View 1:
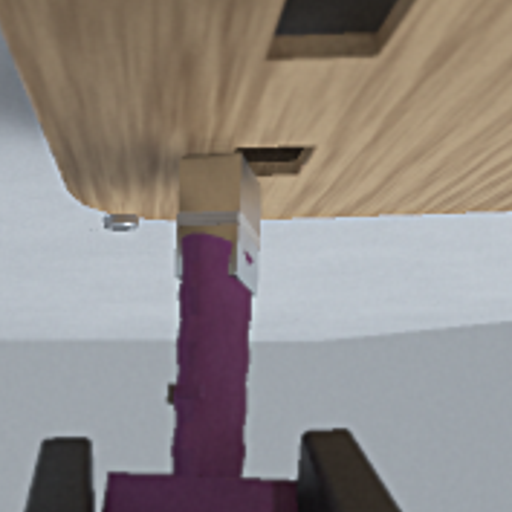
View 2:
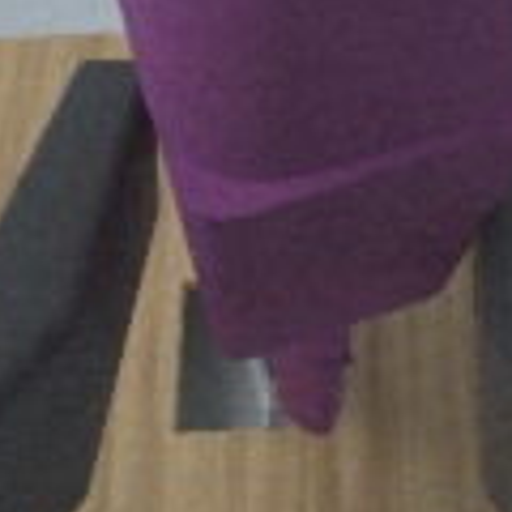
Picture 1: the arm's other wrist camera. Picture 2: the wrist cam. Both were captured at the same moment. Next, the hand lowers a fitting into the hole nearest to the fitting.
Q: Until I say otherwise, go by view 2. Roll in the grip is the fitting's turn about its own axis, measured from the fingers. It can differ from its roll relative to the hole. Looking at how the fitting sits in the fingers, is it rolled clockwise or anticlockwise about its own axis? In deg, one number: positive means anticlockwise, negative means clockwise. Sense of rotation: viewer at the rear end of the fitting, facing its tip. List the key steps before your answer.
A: Across its tip, its midline runs from (249, 367) to (319, 343)
Square in the fingers, that would run from (248, 354) to (321, 356)
So it's rolled about 20° anticlockwise
Answer: 20

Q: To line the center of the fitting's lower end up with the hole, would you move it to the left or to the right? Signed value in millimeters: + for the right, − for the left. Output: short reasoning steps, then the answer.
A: Tip at (284, 355), hole at (226, 351)
Gap along the axis ≈ 0.8 mm
Pushed straight in, it lands at (285, 359)
Its miss has a component of 57.0 px to the right
Scale that way ≈ 13.15 px/mm
Offset = 57.0 / 13.15 = 4.3 mm
Answer: -4.3

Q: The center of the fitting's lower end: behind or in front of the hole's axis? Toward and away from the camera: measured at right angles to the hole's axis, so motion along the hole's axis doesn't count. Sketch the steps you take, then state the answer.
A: View 2: tip at (284, 355), hole at (226, 351)
View 1: tip at (223, 170), hole at (268, 163)
Let g be the gap along the axis, d the offset away from view 2's camera, and s the offset to the right in view 2
s ≈ 4.3 mm
In view 2 it looks -1.3 mm out along the axis: 0.41 g + 0.91 d - 0.03 s = -1.3
In view 1 it looks 0.4 mm out along the axis: 0.97 g + 0.24 d + 0.01 s = 0.4
Solving: g = 0.8 mm, d = -1.6 mm
Answer: In front

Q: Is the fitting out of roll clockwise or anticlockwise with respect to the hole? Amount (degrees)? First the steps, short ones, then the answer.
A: Across its tip, its midline runs from (249, 367) to (319, 343)
Matched to the hole, that would run from (248, 356) to (321, 354)
So it's rolled about 17° anticlockwise
Answer: Anticlockwise, 17°

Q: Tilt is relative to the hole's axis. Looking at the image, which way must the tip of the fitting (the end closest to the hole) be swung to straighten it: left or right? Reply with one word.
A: right
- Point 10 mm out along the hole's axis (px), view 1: (270, 266)
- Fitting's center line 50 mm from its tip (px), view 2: (307, 28)
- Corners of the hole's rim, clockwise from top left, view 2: (183, 281), (274, 276), (272, 426), (175, 431)
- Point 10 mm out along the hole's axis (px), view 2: (216, 292)
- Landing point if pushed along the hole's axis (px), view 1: (223, 162)
